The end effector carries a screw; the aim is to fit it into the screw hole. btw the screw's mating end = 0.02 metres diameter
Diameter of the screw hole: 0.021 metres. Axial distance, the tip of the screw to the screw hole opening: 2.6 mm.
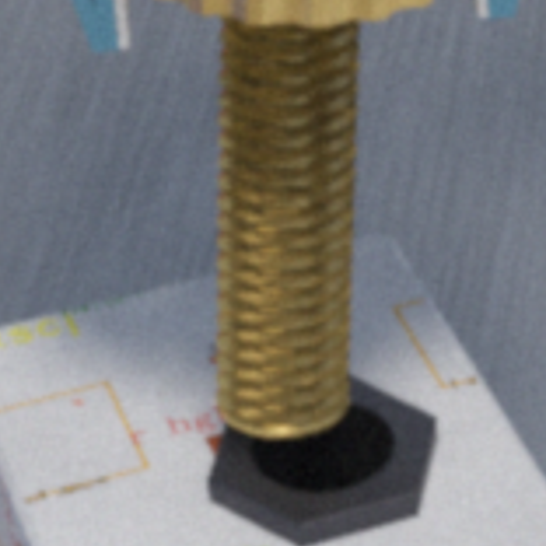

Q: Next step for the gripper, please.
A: Swing the screw's top 5° left and 8° toward the camera, pivoting on its leading end. Shift the screw 5.5 mm right and 6.9 mm toward the camera. Then guide it straight in.
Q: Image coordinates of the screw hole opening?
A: (323, 445)
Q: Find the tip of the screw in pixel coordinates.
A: (281, 405)
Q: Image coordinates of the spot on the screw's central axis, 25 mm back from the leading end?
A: (285, 254)
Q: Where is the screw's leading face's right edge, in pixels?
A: (343, 404)
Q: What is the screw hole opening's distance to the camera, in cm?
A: 48.9 cm
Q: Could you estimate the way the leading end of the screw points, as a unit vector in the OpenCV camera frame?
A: [-0.06, 0.89, 0.46]
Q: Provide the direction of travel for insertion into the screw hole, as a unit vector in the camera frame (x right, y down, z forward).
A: [0.01, 0.81, 0.59]
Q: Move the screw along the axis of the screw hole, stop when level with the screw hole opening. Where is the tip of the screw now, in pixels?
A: (283, 418)
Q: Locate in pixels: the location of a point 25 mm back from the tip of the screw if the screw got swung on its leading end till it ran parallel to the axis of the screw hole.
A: (270, 268)
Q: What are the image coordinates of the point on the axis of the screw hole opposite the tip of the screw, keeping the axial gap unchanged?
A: (321, 432)
